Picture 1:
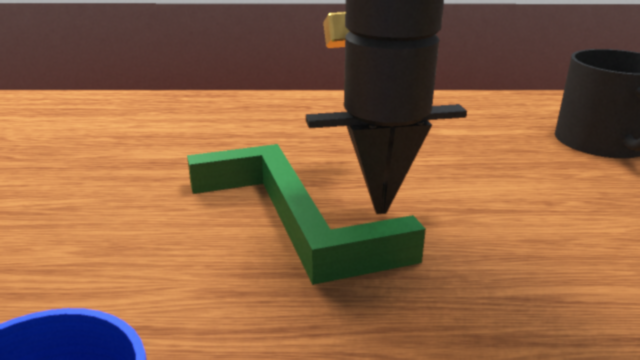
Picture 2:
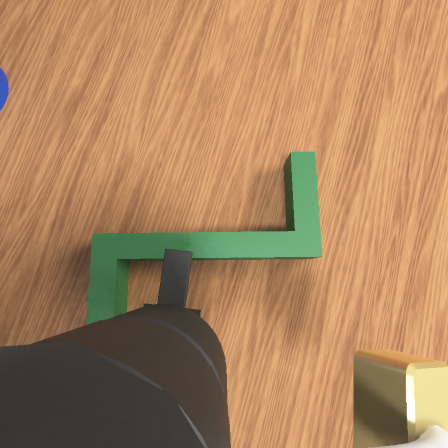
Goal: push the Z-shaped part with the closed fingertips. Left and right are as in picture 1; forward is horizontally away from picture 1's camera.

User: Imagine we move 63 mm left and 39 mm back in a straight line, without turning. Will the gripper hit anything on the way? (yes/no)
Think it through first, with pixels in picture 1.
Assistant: Path of the gripper's tip: [380, 213] to [299, 240]
Height above the table: 4 mm to 4 mm
After 48 mm, a finger hits the Z-shaped part at [316, 207].
Answer: yes
